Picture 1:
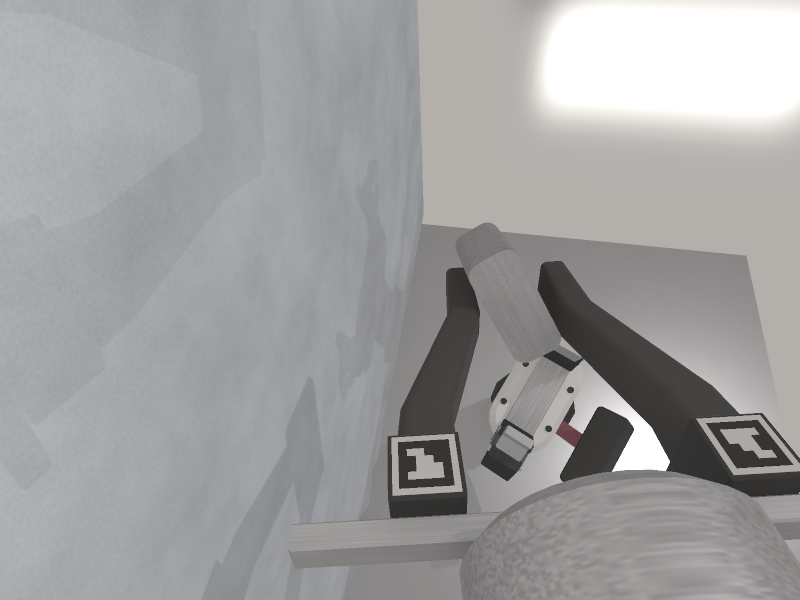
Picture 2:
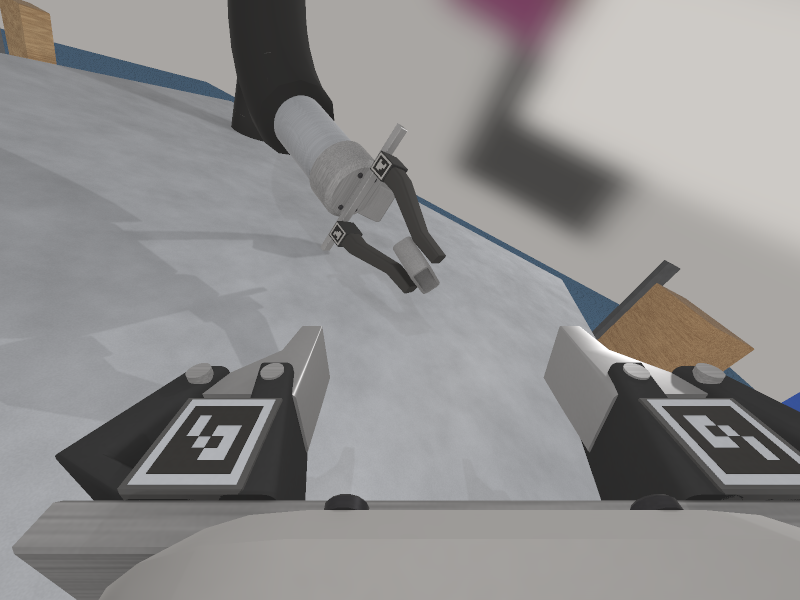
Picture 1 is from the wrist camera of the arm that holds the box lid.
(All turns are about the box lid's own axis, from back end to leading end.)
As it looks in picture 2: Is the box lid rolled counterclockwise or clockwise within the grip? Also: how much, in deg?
clockwise, 27°
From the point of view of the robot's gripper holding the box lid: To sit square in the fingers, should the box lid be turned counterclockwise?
no
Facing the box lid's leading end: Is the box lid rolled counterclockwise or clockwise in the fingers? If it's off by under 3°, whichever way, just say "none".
clockwise
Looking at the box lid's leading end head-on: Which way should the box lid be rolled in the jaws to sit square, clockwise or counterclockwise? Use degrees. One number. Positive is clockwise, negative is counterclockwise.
-27
